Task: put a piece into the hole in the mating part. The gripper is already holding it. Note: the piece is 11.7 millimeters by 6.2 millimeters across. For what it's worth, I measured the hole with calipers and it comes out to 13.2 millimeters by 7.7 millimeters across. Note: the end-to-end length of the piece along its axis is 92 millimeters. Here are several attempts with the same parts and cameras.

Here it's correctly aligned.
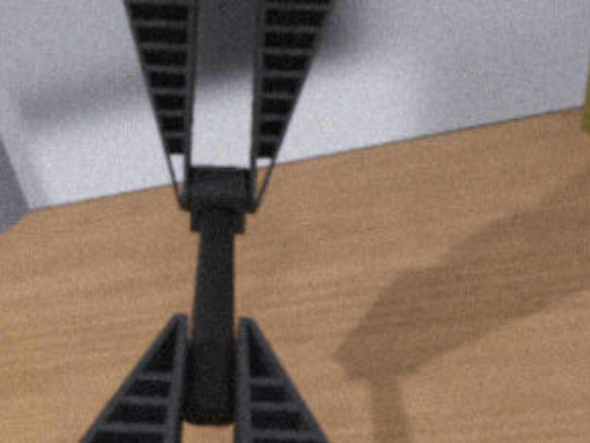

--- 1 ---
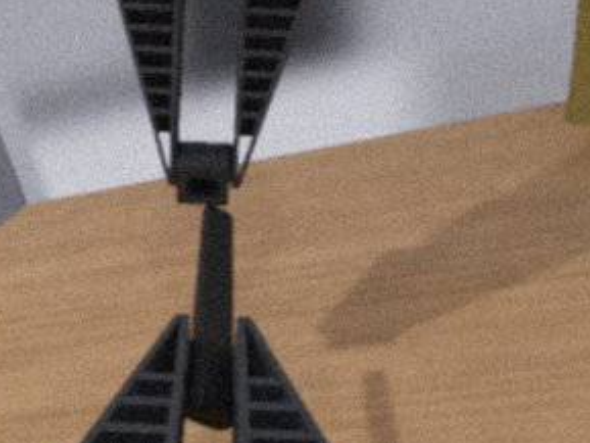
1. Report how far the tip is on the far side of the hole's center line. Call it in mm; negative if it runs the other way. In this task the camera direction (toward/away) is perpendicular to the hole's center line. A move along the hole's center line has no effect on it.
1.9
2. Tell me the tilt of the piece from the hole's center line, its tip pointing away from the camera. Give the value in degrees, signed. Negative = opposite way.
0
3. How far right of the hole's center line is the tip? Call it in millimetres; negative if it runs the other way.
6.3
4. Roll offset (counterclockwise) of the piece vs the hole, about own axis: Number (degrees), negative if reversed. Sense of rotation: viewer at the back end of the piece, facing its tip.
-29

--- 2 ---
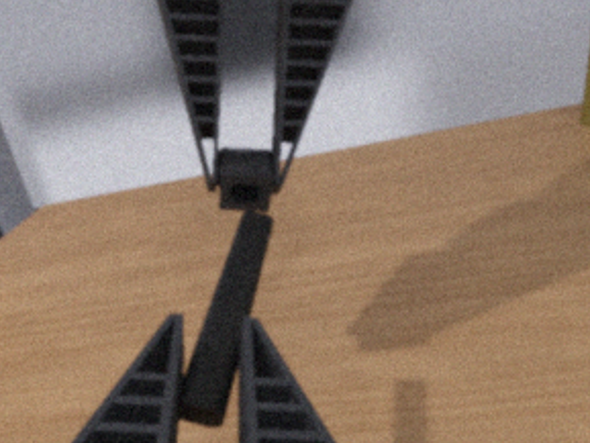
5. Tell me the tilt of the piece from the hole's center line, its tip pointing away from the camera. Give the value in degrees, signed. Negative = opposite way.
2
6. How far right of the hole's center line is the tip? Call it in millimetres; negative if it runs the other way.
3.8
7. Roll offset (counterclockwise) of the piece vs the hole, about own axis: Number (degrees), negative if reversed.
-6

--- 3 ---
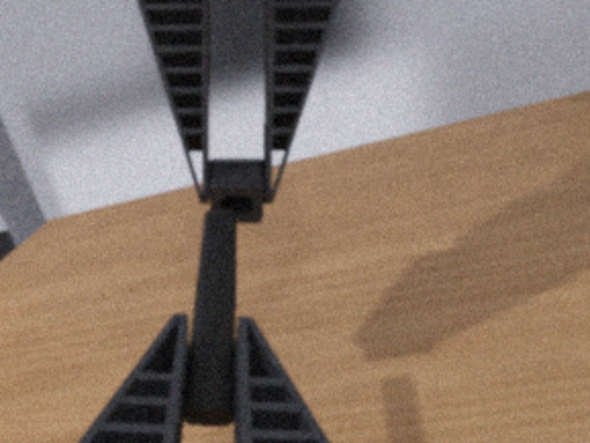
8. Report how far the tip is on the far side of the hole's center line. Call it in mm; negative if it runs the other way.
-1.6
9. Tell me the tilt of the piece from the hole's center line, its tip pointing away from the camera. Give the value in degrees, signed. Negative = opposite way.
0
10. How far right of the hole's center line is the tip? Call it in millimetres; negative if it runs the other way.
-5.7
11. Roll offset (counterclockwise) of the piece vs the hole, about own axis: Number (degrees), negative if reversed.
-3

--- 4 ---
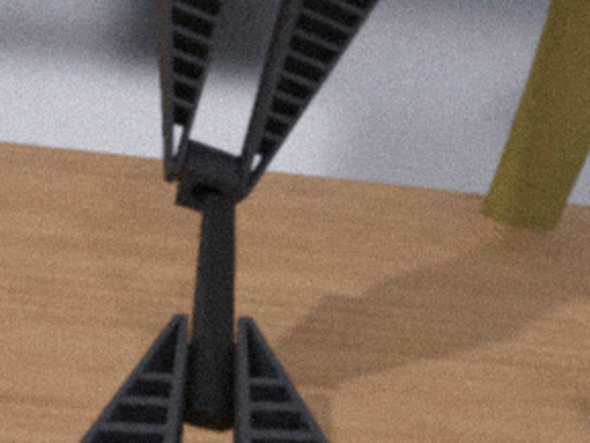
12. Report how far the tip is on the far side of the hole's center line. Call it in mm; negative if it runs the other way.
0.8
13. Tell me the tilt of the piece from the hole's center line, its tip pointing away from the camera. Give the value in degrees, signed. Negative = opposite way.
-3
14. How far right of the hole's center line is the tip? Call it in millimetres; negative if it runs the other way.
4.1
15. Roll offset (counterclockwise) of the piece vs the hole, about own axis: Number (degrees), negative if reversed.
2

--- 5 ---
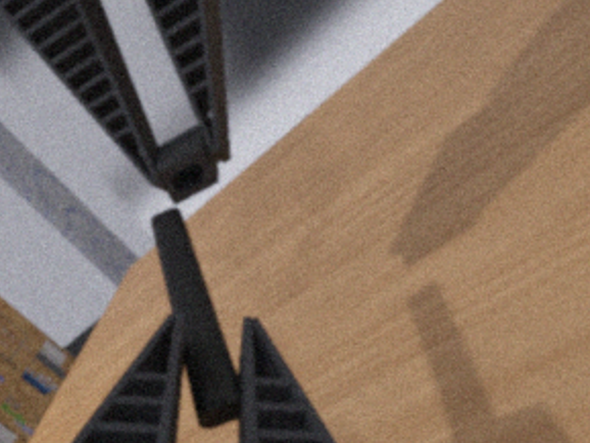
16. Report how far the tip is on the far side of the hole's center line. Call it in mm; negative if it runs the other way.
7.6
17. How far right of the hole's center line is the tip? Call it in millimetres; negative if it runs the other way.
-6.4
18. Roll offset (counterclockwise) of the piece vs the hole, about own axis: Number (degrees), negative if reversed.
-9

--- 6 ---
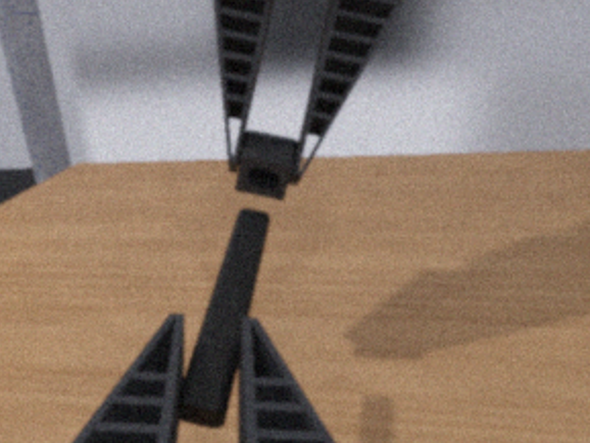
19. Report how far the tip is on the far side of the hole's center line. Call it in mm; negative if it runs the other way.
2.6
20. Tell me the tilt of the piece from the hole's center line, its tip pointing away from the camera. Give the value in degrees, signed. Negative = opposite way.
1
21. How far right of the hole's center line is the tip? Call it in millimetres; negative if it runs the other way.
-0.3
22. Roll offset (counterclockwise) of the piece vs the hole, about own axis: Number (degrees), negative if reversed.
2
